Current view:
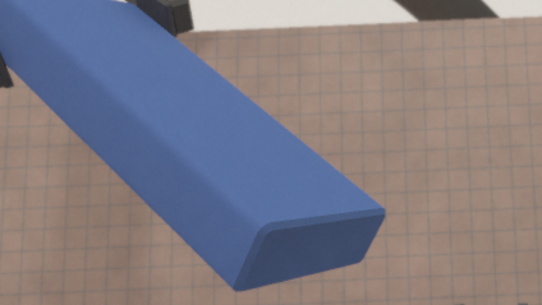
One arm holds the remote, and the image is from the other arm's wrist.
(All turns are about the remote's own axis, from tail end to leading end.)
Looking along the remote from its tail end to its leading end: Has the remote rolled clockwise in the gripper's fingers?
No

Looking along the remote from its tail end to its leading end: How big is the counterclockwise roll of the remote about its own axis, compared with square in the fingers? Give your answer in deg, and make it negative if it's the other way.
+28
